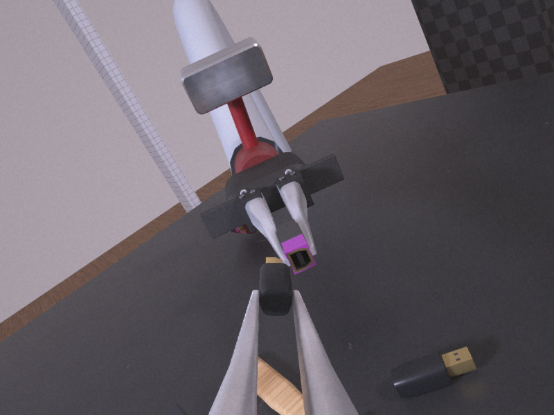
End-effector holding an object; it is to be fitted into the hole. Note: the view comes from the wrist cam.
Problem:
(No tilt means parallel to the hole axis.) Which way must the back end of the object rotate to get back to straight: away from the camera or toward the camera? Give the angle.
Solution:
Away from the camera, 3°

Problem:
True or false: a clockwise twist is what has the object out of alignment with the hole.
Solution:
True

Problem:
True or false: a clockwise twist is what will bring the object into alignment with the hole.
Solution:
False

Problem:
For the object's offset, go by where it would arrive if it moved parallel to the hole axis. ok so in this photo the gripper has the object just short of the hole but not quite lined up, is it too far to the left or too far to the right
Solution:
too far to the left

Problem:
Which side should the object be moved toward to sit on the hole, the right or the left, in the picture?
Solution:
right

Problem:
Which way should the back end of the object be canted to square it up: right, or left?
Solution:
It should be canted right.
